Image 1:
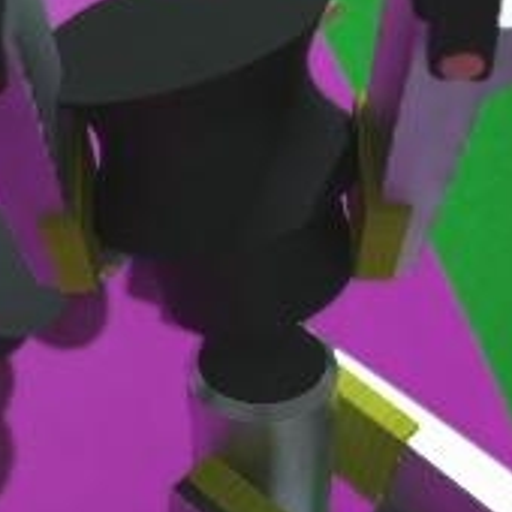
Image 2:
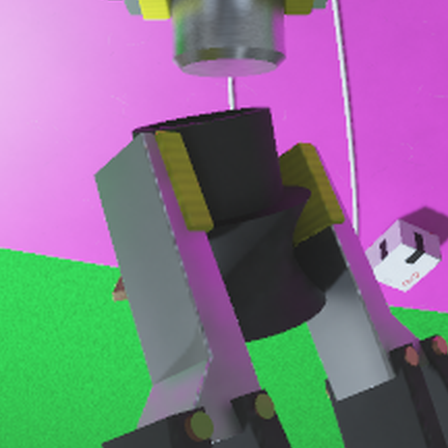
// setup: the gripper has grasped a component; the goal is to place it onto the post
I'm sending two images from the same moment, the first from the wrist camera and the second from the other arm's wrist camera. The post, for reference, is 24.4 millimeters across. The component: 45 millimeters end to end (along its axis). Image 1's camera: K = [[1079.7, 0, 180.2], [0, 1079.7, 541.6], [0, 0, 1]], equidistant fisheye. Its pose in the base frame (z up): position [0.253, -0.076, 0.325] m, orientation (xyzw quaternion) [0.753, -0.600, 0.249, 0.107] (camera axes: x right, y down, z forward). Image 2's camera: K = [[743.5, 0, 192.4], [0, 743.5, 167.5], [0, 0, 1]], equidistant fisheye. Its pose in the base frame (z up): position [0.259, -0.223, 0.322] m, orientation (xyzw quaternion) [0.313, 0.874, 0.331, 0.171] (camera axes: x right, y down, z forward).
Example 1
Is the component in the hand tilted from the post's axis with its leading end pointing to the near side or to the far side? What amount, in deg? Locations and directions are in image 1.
Near side, 1°

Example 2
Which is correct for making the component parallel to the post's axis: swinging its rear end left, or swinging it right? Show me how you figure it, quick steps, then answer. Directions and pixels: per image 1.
Leading end at (259, 275)
30 mm back along its center line: (206, 112)
If it were straight, that would be at (256, 108)
The difference has a component of 51.0 px left
At about 7.18 px/mm, that's 51.0 / 7.18 = 7.1 mm
Its rear end leans asin(7.1 / 30) = 14° that way, so its leading end points right
Final answer: Right

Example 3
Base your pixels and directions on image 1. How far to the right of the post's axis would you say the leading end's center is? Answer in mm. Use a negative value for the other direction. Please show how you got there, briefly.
Leading end at (259, 275), post at (262, 358)
Gap along the axis ≈ 9.6 mm
Pushed straight on, it lands at (260, 321)
Its miss has a component of 2.0 px left
Scale that way ≈ 6.27 px/mm
Offset = 2.0 / 6.27 = 0.3 mm
Final answer: -0.3

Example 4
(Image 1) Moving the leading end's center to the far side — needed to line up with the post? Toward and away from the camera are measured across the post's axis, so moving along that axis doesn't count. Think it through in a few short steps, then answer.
Image 1: leading end at (259, 275), post at (262, 358)
Image 2: leading end at (200, 118), post at (229, 68)
Let g be the gap along the axis, d the offset away from image 1's camera, and s the offset to the right in image 1
s ≈ -0.3 mm
In image 1 it looks 13.1 mm out along the axis: 0.74 g + 0.67 d = 13.1
In image 2 it looks 10.6 mm out along the axis: 0.98 g + 0.13 d - 0.15 s = 10.6
Solving: g = 9.6 mm, d = 9.0 mm
Final answer: No
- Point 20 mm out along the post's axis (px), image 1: (261, 256)
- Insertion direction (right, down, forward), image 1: [0.06, 0.61, 0.79]
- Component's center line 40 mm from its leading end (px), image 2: (230, 291)
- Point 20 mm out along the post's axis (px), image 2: (232, 162)
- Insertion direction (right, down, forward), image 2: [-0.02, -1.00, 0.06]
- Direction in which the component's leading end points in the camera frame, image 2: [-0.17, -0.98, -0.13]
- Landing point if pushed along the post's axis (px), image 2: (199, 74)
